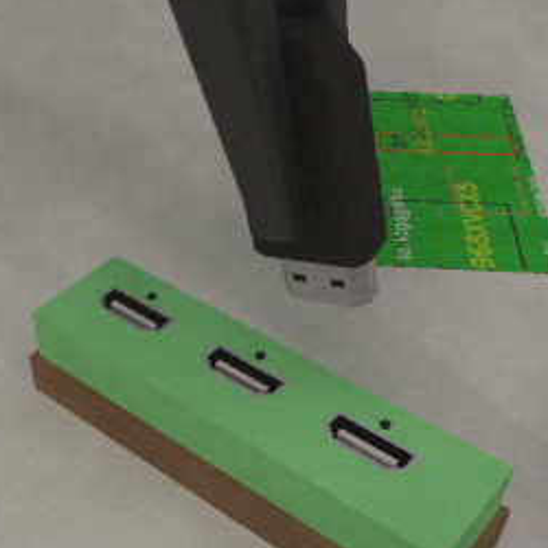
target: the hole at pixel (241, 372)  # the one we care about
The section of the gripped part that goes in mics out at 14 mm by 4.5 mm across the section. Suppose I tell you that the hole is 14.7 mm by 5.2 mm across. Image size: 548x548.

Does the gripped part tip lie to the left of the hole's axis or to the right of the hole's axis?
Right
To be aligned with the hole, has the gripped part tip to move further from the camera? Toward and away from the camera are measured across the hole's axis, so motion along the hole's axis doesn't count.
Yes
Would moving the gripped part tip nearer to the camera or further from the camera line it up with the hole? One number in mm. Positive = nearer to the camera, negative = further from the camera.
-11
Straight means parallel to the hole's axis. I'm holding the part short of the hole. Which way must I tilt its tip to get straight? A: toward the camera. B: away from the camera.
B
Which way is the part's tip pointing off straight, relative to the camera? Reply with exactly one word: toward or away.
toward
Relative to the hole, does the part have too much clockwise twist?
No.
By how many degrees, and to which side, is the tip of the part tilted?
14° to the right
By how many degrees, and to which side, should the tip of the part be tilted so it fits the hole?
14° to the left
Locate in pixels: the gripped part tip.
[329, 294]
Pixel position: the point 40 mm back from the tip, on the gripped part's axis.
[280, 32]
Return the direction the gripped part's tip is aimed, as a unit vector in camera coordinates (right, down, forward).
[0.24, 0.74, 0.63]
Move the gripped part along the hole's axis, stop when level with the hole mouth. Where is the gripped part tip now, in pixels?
[314, 423]
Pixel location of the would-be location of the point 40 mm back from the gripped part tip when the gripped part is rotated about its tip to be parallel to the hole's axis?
[361, 31]
